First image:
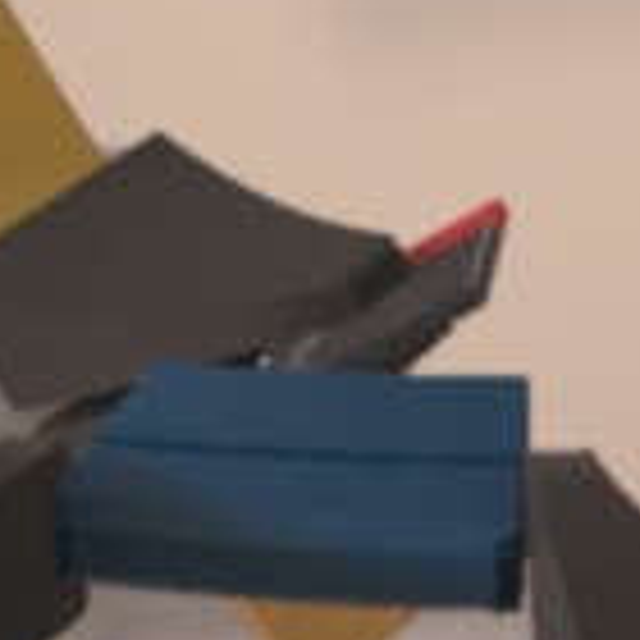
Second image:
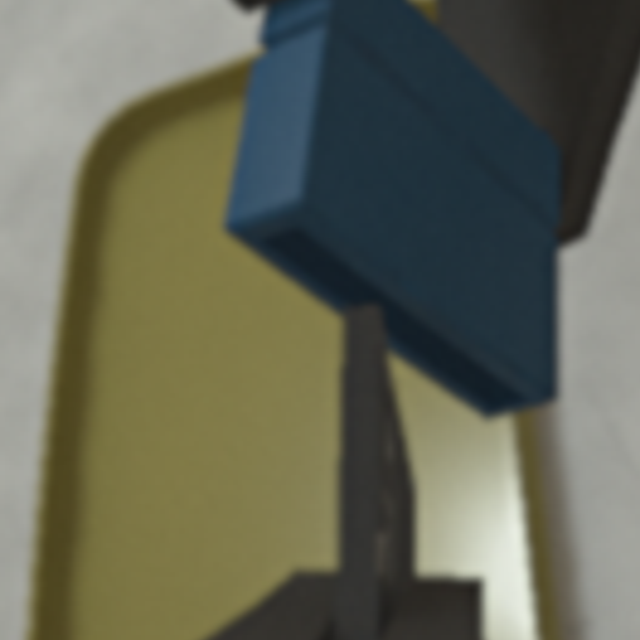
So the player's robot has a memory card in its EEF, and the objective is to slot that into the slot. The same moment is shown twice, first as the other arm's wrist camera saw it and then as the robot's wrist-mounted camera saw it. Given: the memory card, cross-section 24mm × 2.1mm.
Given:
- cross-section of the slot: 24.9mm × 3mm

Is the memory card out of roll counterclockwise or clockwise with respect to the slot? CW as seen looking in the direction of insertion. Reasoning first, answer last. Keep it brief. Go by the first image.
Across its leading end, its midline runs from (340, 356) to (355, 378)
Matched to the slot, that would run from (347, 354) to (348, 379)
So it's rolled about 32° clockwise
Answer: clockwise
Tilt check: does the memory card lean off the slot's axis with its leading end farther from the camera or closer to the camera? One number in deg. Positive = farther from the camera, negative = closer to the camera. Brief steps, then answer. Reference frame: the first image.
Leading end at (348, 367)
10 mm back along its center line: (368, 328)
If it were straight, that would be at (364, 323)
The difference has a component of 3.8 px farther from the camera
At about 10.74 px/mm, that's 3.8 / 10.74 = 0.4 mm
Its back end leans asin(0.4 / 10) = 2° that way, so its leading end points closer to the camera
Answer: -2
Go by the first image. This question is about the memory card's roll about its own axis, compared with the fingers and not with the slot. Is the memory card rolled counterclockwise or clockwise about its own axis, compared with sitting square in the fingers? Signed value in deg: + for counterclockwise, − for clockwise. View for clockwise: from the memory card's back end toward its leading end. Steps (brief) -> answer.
Across its leading end, its midline runs from (340, 356) to (355, 378)
Square in the fingers, that would run from (340, 356) to (355, 378)
So it's rolled about 0°
Answer: 0
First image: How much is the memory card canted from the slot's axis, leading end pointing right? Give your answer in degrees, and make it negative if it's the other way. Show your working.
Leading end at (348, 367)
10 mm back along its center line: (368, 328)
If it were straight, that would be at (364, 323)
The difference has a component of 5.4 px right
At about 11.82 px/mm, that's 5.4 / 11.82 = 0.5 mm
Its back end leans asin(0.5 / 10) = 3° that way, so its leading end points left
Answer: -3
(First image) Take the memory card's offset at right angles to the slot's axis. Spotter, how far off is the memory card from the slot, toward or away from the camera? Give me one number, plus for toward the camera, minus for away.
+1.2 mm
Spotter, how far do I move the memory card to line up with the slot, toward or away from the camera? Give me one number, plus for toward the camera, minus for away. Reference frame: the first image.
-1.2 mm
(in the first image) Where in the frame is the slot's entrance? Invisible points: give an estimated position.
(338, 409)
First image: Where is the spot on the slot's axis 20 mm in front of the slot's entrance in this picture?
(371, 318)
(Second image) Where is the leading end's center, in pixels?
(382, 403)
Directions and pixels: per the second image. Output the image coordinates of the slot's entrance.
(404, 327)
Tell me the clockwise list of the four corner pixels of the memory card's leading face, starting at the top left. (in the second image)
(342, 305), (380, 304), (415, 481), (385, 482)
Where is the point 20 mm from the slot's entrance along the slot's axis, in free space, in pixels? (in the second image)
(385, 621)
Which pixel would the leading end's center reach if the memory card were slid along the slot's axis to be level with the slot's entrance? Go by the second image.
(388, 333)
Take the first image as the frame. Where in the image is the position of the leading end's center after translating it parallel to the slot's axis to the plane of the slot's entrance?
(338, 393)
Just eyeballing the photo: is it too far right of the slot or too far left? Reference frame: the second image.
It's too far left.
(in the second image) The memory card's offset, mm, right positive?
-1.0 mm
